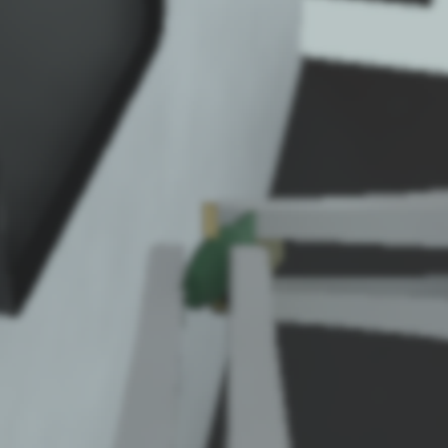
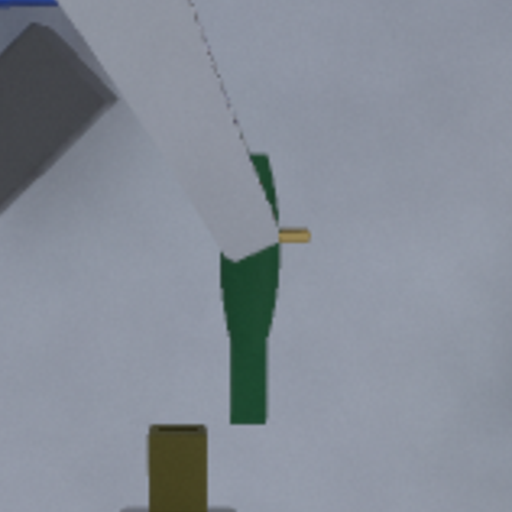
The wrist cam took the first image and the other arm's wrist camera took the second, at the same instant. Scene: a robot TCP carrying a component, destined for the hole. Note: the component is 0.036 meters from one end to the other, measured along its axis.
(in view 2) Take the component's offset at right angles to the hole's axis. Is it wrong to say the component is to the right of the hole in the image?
No

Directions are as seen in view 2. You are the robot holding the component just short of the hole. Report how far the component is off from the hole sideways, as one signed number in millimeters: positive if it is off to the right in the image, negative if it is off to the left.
+9 mm

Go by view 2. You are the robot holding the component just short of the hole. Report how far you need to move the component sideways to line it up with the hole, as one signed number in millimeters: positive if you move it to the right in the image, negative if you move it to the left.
-9 mm

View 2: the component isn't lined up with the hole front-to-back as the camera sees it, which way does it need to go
back, away from the camera
